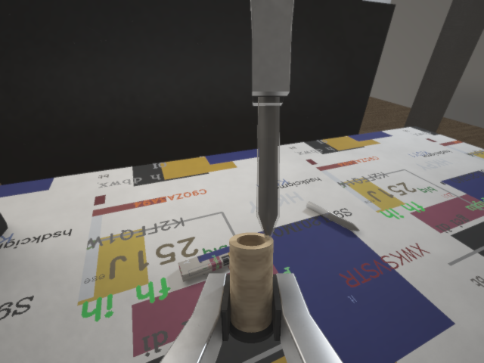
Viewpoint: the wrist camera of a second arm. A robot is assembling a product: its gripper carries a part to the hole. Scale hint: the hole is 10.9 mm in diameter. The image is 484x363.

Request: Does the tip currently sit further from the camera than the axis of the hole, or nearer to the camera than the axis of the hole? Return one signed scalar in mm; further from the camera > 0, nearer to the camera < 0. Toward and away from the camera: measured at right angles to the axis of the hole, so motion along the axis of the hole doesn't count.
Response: 1.2

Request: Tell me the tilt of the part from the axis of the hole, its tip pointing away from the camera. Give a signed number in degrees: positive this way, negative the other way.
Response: -20
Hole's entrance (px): (251, 240)
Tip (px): (267, 237)
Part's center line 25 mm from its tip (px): (268, 172)
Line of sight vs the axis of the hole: 68°
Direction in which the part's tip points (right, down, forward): [-0.02, 0.98, -0.19]
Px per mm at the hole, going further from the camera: 1.0

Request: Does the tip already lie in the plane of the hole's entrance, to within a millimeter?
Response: Yes
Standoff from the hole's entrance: 0.5 mm
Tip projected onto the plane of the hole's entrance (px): (267, 239)
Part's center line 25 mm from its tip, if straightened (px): (268, 170)
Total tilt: 20°
